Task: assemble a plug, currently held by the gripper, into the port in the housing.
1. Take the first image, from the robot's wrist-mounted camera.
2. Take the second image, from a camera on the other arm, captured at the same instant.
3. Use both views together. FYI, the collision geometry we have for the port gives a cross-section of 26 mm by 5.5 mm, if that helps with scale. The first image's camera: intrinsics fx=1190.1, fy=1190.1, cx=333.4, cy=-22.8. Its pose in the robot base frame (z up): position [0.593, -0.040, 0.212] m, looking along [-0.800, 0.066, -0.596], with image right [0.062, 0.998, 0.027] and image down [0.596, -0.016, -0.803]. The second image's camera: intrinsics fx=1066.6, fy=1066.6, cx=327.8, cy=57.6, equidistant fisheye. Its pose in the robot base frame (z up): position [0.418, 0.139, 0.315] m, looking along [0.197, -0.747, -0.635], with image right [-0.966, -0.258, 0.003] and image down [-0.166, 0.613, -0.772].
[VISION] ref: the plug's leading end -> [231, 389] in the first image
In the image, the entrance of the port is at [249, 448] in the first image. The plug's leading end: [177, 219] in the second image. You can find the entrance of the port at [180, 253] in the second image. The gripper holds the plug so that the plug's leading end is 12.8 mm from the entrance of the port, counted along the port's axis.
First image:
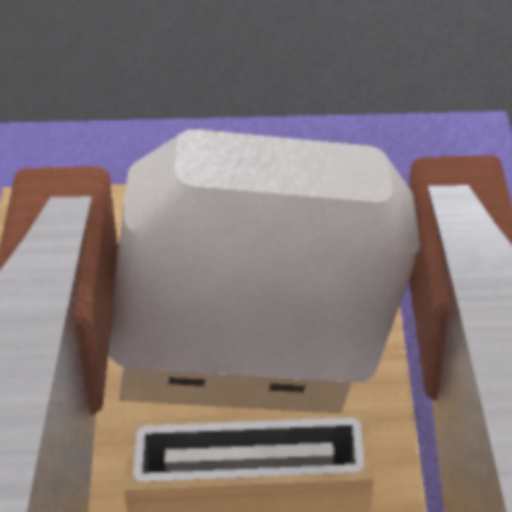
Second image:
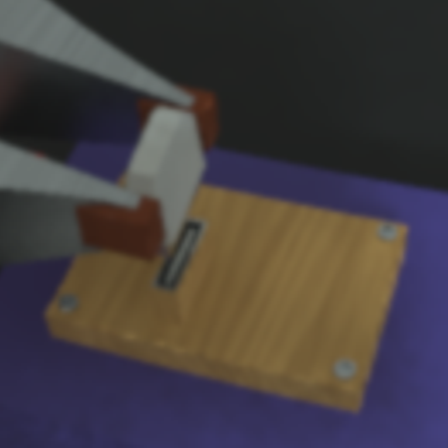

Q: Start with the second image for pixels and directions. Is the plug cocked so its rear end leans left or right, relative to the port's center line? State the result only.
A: Left

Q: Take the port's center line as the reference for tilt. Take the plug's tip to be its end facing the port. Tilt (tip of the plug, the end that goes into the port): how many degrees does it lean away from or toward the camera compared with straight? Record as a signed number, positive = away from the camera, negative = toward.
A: 8°

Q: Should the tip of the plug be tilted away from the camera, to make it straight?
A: No

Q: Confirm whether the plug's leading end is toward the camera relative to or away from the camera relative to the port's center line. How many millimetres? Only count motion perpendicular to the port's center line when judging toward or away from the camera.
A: Away, 1.8 mm

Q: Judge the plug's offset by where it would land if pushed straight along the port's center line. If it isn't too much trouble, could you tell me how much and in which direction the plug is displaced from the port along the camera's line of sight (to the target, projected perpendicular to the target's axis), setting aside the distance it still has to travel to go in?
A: 1.8 mm away from the camera
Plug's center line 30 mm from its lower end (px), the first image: [273, 214]
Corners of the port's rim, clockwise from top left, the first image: [144, 433], [352, 424], [356, 464], [141, 474]
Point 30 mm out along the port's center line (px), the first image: [245, 291]
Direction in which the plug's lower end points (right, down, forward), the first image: [-0.19, 0.79, 0.58]
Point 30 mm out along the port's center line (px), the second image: [169, 182]
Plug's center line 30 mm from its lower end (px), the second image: [159, 157]
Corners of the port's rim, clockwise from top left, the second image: [186, 219], [203, 223], [173, 289], [155, 284]
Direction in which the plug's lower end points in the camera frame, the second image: [0.04, 0.66, 0.75]
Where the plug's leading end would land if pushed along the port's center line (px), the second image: [181, 248]
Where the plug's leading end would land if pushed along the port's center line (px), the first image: [234, 451]
